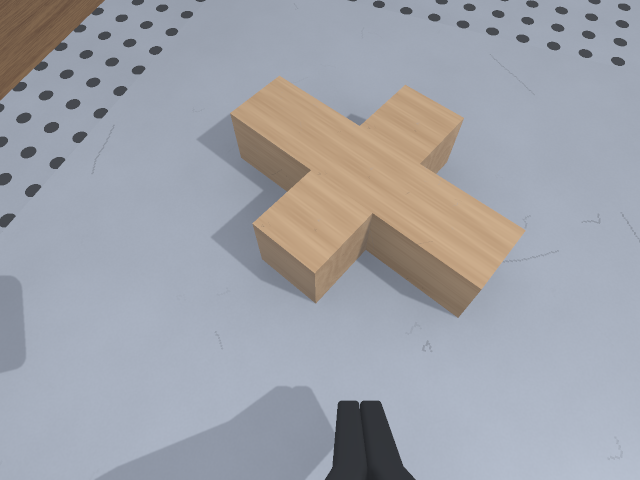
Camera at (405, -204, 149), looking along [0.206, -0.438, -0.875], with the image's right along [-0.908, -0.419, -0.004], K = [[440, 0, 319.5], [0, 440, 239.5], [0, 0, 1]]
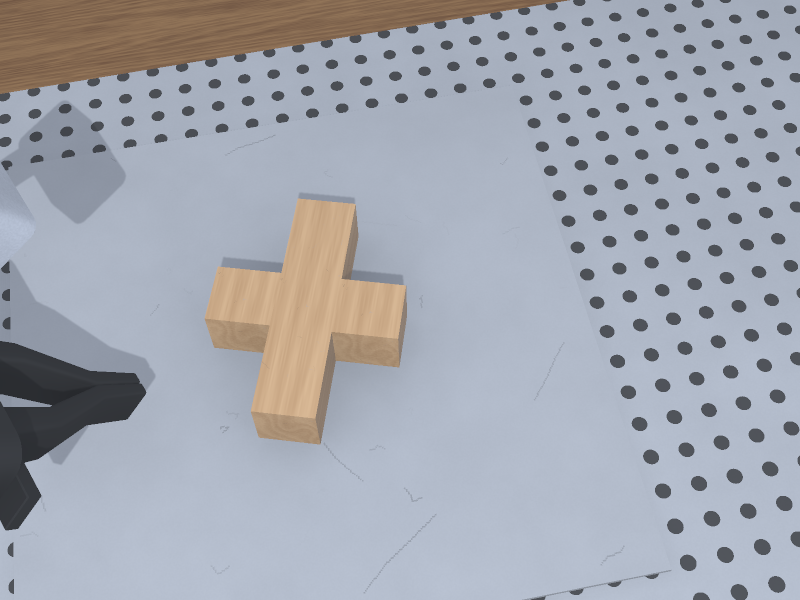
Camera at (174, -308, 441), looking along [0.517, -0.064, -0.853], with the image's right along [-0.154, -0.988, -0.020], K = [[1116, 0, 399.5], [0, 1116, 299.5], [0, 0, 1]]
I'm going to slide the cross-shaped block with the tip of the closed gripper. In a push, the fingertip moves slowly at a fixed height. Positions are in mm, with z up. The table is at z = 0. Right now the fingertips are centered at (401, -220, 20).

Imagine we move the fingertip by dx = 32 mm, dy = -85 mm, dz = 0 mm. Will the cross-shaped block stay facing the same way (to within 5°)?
Yes

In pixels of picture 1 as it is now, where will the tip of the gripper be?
(367, 163)

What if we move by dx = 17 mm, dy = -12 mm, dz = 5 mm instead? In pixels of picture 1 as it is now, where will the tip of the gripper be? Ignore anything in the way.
(321, 357)

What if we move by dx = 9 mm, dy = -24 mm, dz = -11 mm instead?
(358, 345)
